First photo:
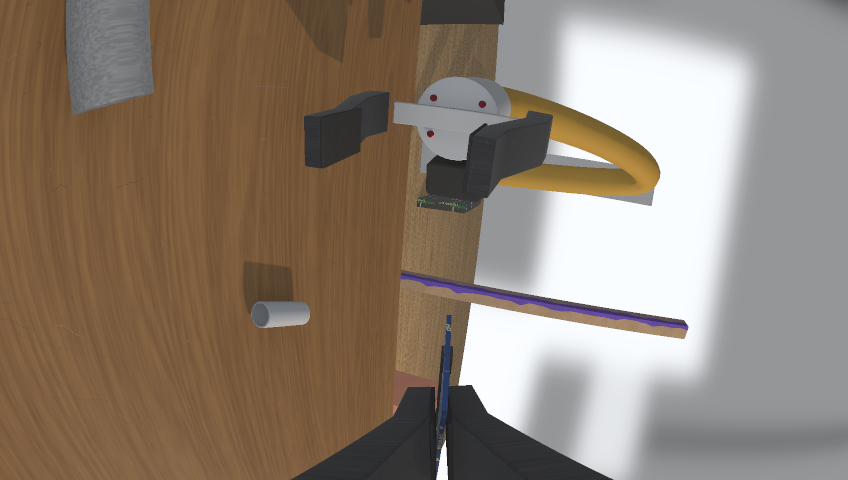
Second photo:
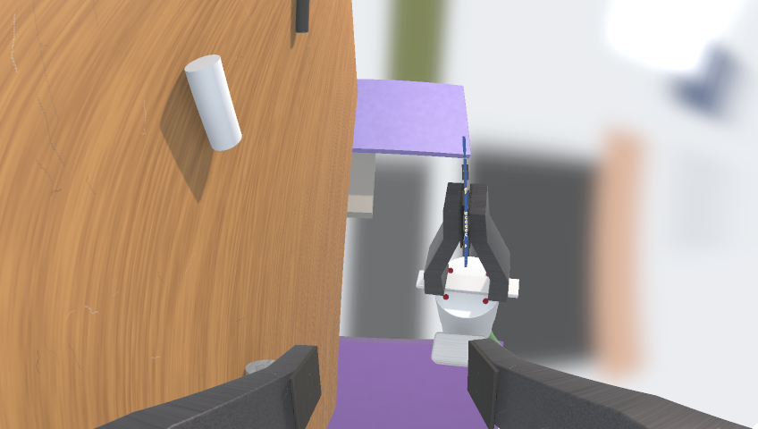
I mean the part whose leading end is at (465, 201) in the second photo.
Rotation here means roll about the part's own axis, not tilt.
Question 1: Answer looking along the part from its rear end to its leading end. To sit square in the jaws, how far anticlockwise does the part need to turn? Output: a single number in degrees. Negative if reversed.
4
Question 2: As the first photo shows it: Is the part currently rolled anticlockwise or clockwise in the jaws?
Clockwise
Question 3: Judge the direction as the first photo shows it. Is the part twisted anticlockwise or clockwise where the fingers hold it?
Clockwise
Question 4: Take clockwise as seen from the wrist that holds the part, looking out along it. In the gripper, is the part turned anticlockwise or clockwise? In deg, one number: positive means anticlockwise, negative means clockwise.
-4
